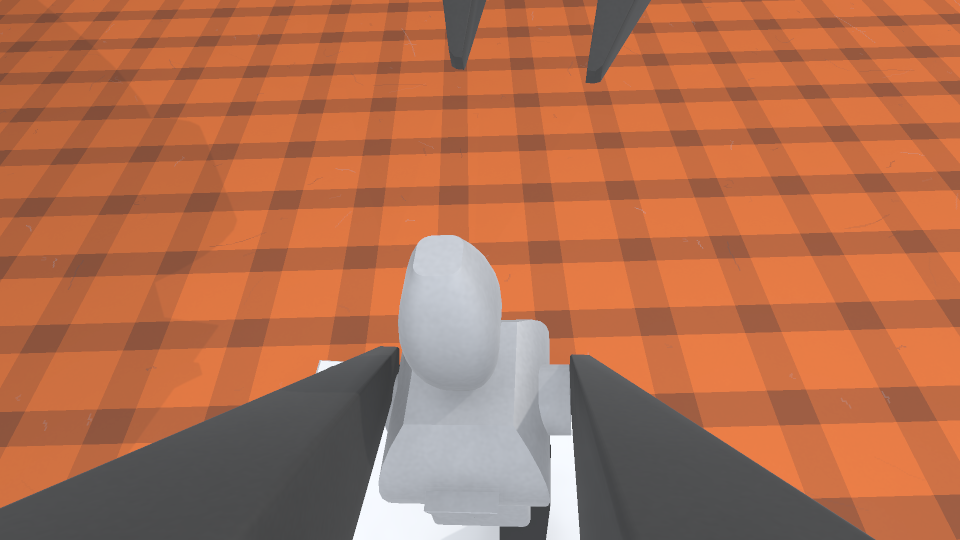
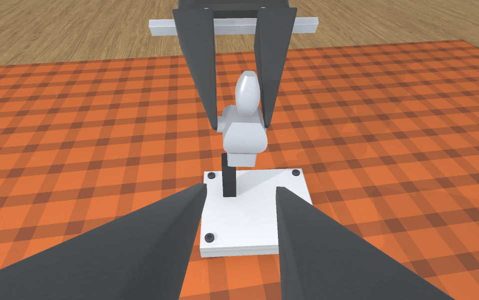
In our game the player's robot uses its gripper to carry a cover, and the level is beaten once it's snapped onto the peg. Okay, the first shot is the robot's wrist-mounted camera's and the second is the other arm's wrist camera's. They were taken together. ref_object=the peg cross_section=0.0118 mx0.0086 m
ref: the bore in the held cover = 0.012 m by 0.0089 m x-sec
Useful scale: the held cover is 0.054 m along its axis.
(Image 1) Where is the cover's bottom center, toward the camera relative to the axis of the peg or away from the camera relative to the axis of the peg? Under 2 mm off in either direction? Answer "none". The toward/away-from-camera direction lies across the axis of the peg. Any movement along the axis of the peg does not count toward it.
none
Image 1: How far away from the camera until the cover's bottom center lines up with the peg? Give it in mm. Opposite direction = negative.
0.6
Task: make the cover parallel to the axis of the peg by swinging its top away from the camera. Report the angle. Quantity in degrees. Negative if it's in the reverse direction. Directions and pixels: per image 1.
0.3
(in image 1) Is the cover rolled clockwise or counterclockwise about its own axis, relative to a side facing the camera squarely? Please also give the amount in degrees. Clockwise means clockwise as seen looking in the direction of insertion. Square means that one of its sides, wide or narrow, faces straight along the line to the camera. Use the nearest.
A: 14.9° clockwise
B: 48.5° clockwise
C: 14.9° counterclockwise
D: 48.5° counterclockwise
A
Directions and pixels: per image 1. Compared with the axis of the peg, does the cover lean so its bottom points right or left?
right
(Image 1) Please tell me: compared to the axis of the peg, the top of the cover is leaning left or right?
left
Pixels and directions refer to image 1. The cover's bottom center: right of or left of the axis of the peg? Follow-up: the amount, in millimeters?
left, 7.2 mm
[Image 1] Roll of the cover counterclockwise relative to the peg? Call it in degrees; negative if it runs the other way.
0.8
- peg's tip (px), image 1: (526, 472)
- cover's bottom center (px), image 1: (484, 471)
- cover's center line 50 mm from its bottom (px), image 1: (443, 279)
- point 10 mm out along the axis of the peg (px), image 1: (527, 445)
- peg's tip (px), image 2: (228, 159)
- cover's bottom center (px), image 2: (240, 156)
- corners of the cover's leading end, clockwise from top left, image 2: (226, 145), (251, 146), (255, 167), (227, 166)
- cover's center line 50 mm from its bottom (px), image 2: (248, 81)
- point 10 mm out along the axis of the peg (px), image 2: (228, 146)
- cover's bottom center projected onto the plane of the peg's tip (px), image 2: (240, 157)
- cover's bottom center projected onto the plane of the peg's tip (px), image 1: (484, 475)
